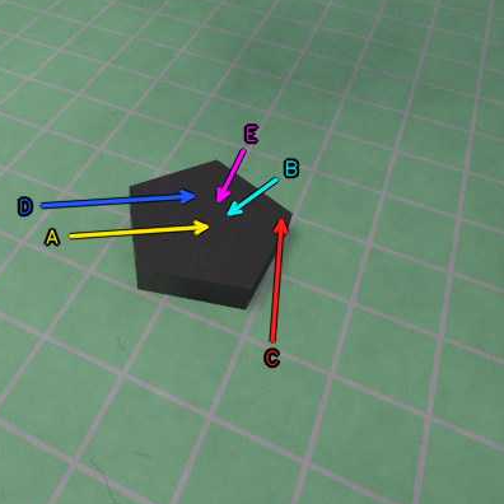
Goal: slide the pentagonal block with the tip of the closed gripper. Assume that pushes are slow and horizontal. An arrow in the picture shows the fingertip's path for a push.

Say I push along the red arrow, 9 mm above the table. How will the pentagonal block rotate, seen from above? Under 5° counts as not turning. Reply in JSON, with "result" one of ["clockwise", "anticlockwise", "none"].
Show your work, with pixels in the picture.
The push goes from [272, 341] to [281, 221].
In the picture, it goes mostly up.
The center of mass is at [203, 230].
The push's line passes right of the center of mass.
Pushing up, right of the center of mass, turns it counterclockwise.
Answer: {"result": "anticlockwise"}
